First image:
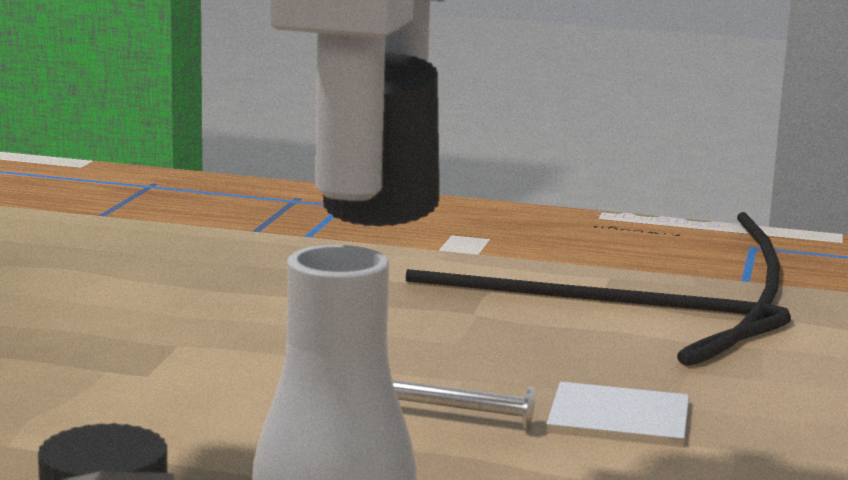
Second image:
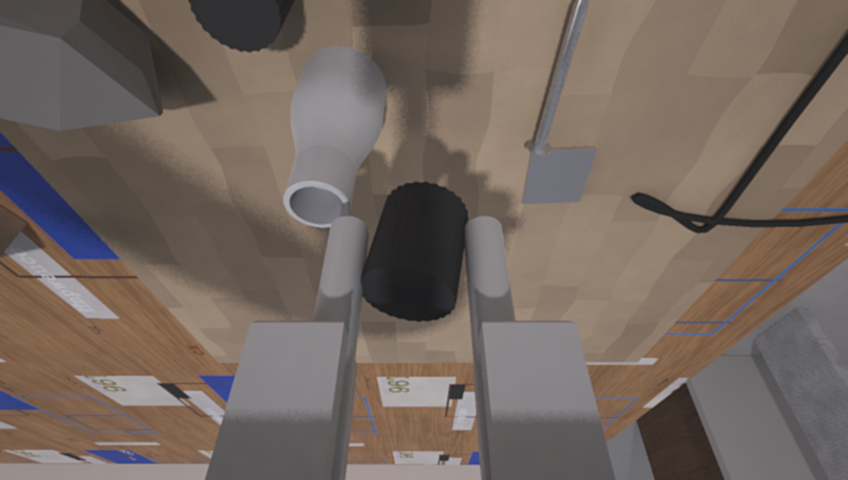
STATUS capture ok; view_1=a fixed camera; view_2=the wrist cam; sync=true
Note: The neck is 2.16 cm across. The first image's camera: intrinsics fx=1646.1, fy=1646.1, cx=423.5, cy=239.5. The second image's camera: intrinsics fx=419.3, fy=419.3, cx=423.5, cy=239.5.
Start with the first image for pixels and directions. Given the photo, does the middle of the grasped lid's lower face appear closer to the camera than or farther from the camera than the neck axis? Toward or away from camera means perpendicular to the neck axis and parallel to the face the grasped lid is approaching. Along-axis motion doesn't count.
farther

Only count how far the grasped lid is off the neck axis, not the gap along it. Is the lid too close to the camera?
No.

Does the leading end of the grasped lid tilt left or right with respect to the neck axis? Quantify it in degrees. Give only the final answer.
3.0 degrees right

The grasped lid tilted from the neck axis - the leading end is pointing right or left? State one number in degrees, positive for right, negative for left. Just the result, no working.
3.0

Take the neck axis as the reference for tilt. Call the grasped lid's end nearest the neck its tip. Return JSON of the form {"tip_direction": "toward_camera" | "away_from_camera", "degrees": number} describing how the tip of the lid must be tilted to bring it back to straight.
{"tip_direction": "toward_camera", "degrees": 9.3}
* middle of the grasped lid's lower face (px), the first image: (381, 201)
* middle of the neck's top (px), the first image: (338, 259)
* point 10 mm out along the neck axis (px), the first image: (339, 214)
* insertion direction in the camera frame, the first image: [-0.03, 0.96, 0.29]
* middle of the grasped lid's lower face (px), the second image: (426, 213)
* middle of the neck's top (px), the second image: (317, 206)
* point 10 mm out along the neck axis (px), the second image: (311, 229)
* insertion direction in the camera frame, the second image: [0.00, -0.77, 0.64]
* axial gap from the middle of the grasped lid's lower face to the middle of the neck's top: 3.4 mm
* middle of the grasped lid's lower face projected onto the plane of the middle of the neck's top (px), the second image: (426, 205)
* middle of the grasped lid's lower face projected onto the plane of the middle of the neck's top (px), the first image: (381, 215)
